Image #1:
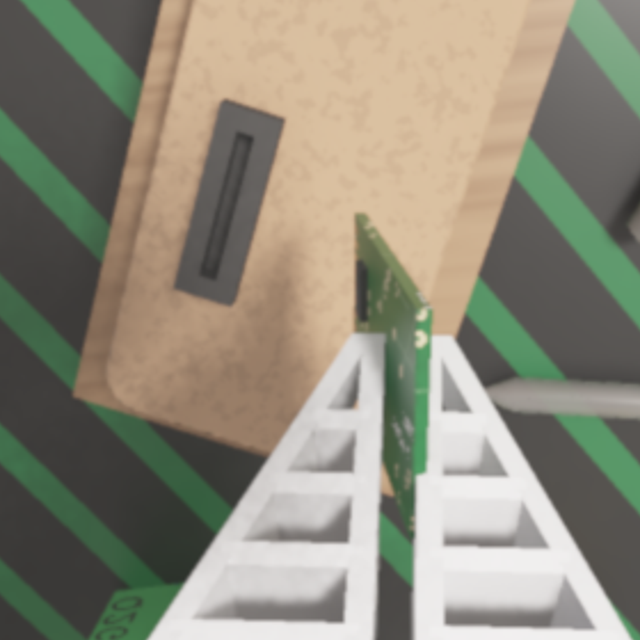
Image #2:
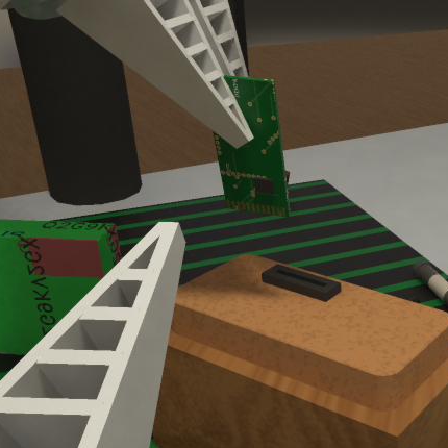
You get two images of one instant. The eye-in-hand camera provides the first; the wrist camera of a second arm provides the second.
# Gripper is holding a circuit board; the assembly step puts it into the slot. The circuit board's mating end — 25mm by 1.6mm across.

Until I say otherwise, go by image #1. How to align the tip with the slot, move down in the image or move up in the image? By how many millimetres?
4.9 mm up

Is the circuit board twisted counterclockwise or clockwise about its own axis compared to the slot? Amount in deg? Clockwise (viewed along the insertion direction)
16 degrees counterclockwise

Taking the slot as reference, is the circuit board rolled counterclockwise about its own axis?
Yes

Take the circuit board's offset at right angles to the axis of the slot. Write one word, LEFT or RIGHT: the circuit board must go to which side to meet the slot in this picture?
LEFT
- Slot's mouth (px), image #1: [226, 207]
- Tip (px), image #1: [359, 299]
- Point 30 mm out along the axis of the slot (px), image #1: [188, 247]
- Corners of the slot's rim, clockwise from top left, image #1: [236, 130], [254, 136], [215, 281], [198, 275]
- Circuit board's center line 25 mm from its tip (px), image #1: [383, 350]
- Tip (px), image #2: [258, 212]
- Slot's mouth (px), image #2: [300, 277]
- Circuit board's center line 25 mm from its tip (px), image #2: [249, 152]
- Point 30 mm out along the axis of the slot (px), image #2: [297, 212]
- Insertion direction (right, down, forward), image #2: [-0.01, 0.89, 0.45]
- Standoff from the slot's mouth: 39.7 mm
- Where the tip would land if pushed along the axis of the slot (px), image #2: [265, 305]
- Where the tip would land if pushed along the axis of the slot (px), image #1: [378, 237]

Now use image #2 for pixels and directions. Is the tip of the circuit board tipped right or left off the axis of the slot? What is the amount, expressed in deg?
3 degrees right

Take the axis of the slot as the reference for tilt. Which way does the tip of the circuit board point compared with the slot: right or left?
Right
